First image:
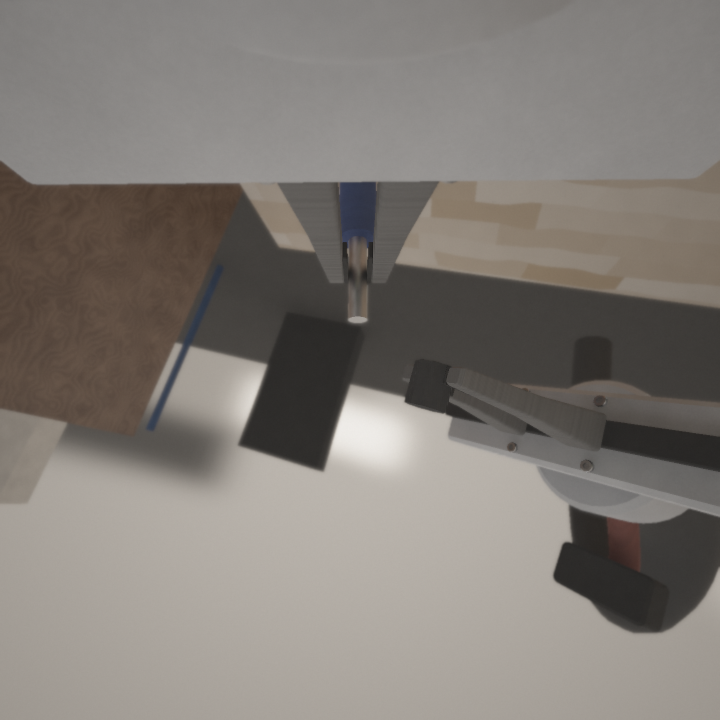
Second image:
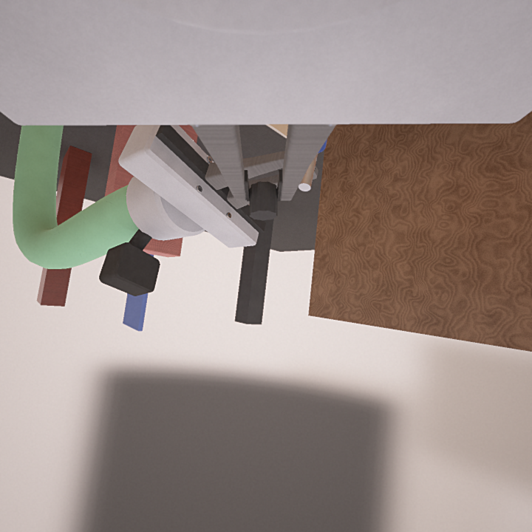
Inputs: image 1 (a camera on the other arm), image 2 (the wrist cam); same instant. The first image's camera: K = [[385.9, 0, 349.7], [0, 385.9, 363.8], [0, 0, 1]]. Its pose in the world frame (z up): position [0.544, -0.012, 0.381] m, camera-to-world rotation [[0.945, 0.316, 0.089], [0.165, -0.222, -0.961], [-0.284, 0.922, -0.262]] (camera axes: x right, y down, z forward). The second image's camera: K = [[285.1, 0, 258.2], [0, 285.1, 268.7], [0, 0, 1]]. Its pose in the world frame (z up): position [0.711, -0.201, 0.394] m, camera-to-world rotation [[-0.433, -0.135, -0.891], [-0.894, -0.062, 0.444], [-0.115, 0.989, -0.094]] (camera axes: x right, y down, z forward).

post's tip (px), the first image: x=357, y=319
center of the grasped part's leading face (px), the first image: x=435, y=365
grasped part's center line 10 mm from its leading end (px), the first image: x=428, y=393
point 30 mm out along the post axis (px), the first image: x=357, y=399
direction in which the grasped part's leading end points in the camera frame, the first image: [0.28, -0.95, 0.13]
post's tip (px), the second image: x=304, y=187
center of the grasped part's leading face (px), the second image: x=263, y=187
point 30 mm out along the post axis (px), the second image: x=295, y=230
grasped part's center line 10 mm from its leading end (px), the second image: x=263, y=205
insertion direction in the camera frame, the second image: [0.23, -0.91, 0.34]
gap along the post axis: 19.1 mm
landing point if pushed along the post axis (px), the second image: x=271, y=158
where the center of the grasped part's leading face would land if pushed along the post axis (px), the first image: x=433, y=312
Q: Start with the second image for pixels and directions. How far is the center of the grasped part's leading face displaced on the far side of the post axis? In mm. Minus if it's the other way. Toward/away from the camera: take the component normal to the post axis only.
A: -17.0
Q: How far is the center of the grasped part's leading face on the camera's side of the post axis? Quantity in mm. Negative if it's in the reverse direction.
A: 17.0
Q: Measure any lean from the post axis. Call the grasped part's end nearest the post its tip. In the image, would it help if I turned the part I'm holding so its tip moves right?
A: Yes
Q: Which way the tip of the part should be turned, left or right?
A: It should be turned to the right.
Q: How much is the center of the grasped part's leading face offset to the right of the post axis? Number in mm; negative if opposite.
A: -22.1
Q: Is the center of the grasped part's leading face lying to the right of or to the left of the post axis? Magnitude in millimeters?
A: 22.1 mm left
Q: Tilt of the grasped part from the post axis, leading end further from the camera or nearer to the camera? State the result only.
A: nearer
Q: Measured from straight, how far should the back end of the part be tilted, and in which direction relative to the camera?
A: 10°, toward the camera
